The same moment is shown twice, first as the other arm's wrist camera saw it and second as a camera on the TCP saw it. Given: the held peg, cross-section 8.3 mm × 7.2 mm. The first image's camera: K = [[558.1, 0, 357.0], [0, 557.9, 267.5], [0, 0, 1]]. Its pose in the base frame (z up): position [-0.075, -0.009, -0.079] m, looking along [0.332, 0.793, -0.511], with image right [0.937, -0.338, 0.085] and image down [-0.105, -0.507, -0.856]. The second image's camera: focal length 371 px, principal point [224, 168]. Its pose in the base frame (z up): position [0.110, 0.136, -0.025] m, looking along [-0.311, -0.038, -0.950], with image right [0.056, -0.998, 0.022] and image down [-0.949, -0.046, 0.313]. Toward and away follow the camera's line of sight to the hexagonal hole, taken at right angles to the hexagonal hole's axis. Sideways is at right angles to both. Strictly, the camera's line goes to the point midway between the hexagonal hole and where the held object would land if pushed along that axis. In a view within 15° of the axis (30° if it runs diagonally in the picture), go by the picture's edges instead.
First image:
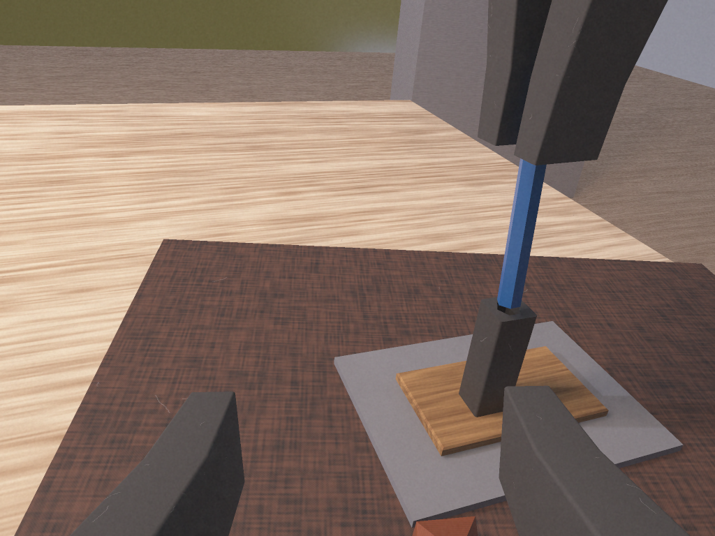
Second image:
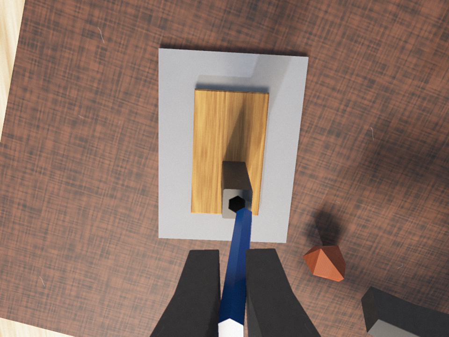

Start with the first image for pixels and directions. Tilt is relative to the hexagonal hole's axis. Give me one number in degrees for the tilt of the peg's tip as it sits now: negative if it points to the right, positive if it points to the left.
-5°

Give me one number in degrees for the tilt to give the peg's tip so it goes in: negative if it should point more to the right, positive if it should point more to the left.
+5°

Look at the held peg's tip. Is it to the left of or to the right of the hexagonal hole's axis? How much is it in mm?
0.4 mm left

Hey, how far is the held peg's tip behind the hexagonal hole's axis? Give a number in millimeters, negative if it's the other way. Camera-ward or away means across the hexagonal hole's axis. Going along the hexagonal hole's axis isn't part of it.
-4.8

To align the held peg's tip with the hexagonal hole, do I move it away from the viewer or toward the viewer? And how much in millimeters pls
4.8 mm away

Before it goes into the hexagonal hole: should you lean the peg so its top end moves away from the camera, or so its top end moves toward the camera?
toward

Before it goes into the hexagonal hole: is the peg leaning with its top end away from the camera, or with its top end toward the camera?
away

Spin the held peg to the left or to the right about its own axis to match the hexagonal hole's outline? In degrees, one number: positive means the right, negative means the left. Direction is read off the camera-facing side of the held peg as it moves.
-5
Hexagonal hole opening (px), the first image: [508, 307]
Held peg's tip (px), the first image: [508, 303]
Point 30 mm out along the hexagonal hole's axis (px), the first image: [529, 232]
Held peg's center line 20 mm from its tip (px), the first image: [518, 248]
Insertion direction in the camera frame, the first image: [-0.08, 0.86, 0.51]
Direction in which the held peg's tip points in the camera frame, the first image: [-0.04, 0.91, 0.41]
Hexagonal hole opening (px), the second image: [237, 204]
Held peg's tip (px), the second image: [244, 215]
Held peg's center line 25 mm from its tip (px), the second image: [241, 241]
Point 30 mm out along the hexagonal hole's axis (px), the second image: [241, 234]
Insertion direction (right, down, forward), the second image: [-0.02, -0.31, 0.95]
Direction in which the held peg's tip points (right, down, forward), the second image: [0.10, -0.30, 0.95]
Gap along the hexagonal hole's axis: 4.7 mm
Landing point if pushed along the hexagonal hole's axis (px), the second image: [243, 211]
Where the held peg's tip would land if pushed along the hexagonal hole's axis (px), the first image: [505, 314]

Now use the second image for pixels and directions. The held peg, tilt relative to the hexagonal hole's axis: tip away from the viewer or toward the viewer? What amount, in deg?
2 degrees away

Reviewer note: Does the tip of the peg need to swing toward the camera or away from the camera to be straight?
The tip needs to swing 2° toward the camera.
